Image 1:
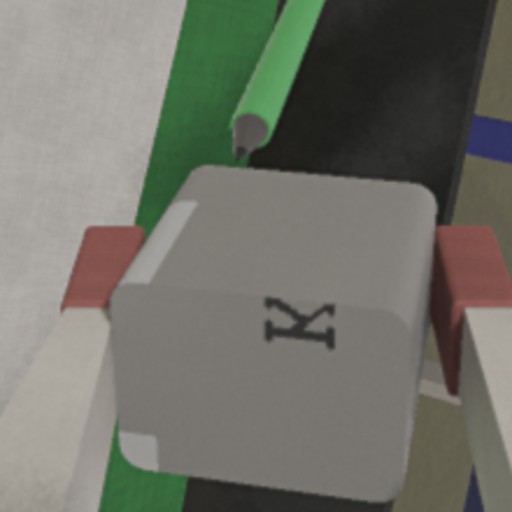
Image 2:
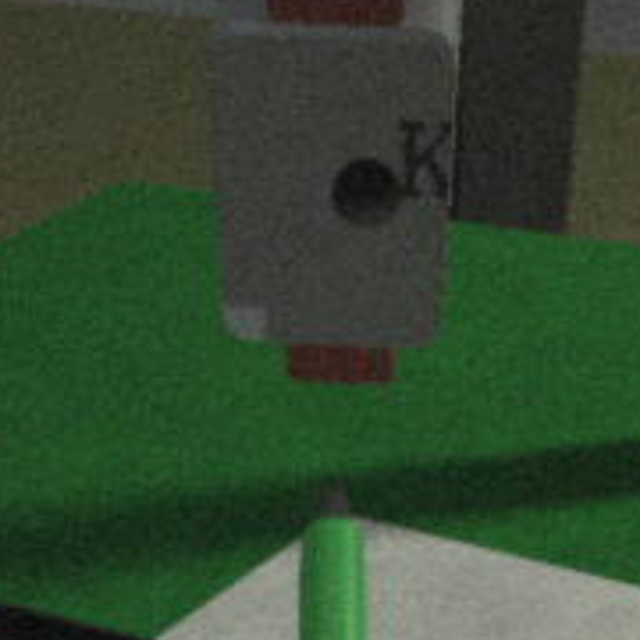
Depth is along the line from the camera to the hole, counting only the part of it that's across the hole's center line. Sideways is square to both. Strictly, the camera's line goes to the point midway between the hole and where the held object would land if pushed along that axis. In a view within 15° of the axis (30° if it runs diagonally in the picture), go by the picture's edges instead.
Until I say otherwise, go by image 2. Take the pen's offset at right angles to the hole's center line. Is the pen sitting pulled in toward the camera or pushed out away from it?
Pushed out away from the camera, 20.1 mm.

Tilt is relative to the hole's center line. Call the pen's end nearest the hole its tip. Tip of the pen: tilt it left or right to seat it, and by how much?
Right by 4.6°

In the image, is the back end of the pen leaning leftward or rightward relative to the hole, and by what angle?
Rightward, 4.6°
